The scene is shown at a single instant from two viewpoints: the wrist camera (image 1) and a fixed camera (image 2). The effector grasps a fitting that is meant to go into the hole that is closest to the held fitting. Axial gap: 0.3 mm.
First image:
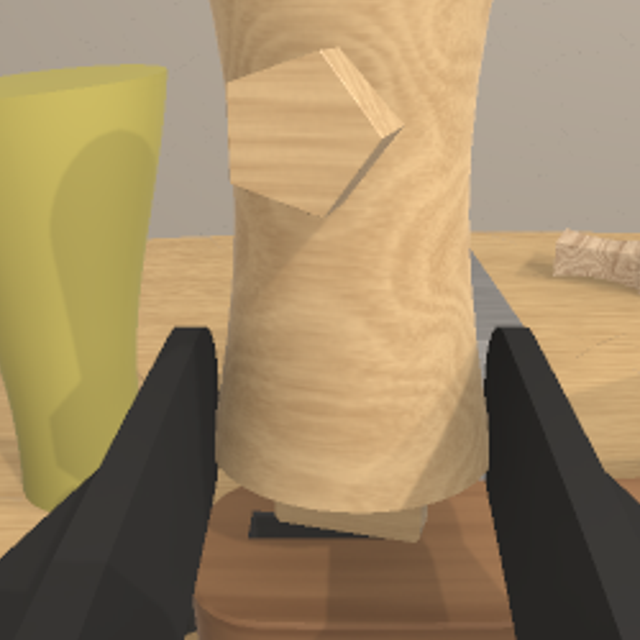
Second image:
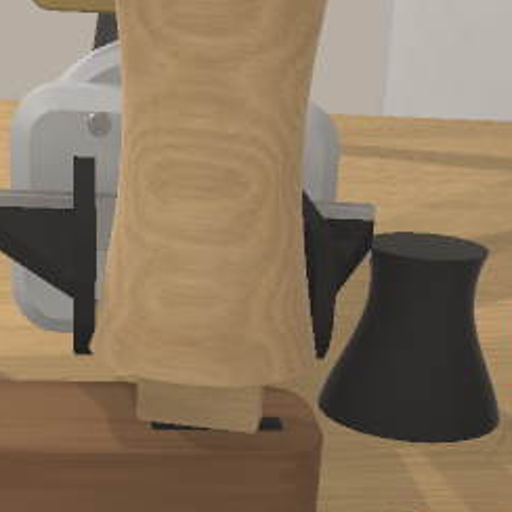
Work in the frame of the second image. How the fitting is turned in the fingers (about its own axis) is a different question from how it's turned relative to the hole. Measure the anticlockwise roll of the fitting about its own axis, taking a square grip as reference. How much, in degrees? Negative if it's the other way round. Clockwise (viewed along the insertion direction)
-15
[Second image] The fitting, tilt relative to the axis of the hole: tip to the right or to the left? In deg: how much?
0°
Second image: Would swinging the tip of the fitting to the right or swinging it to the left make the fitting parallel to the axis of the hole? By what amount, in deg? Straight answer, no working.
0°
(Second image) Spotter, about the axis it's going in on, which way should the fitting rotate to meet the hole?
Counterclockwise
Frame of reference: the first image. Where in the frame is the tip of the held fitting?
(351,523)
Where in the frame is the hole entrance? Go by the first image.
(329,525)
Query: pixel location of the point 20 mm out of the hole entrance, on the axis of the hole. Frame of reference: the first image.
(327,400)
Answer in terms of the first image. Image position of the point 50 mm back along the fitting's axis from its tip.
(350,168)
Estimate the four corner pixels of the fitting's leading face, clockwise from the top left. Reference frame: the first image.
(290,504), (422,524), (416,542), (279,521)
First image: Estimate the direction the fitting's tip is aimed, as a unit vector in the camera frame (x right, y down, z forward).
[0.01, 0.90, 0.43]
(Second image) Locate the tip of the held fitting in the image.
(199,421)
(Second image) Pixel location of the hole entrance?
(217,423)
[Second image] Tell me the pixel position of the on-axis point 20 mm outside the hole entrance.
(223,310)
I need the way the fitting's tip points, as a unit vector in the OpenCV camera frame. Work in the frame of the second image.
[-0.07, 0.90, 0.42]
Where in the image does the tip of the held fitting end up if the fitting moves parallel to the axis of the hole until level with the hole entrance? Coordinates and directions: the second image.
(199,423)
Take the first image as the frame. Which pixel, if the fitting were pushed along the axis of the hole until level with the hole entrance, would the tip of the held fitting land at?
(351,524)
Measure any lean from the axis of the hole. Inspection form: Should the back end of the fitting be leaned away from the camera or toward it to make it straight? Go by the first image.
The back end should be leaned 2° toward the camera.
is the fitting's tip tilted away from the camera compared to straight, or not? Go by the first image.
no
